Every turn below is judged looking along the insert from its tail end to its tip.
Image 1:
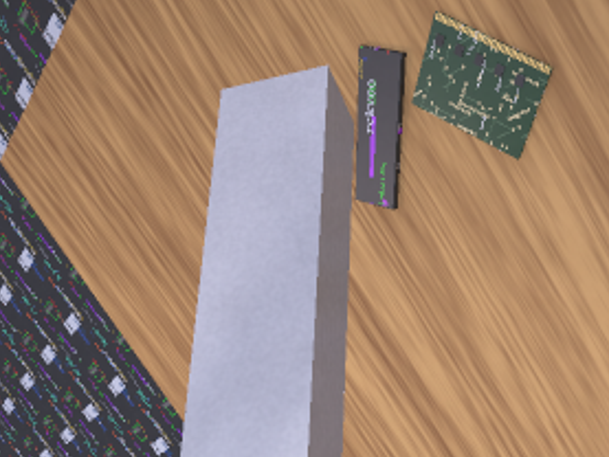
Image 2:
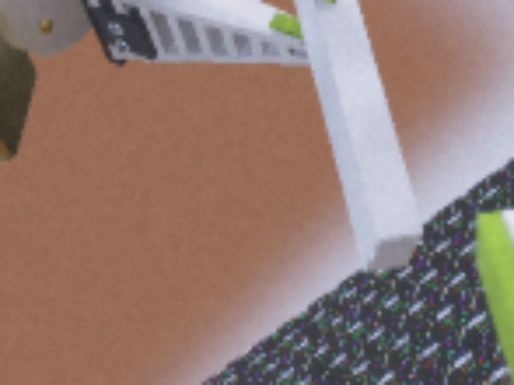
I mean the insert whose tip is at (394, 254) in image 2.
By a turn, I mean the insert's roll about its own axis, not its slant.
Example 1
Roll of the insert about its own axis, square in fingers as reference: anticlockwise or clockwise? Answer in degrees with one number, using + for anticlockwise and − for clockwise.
15
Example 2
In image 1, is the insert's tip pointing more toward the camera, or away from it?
Away
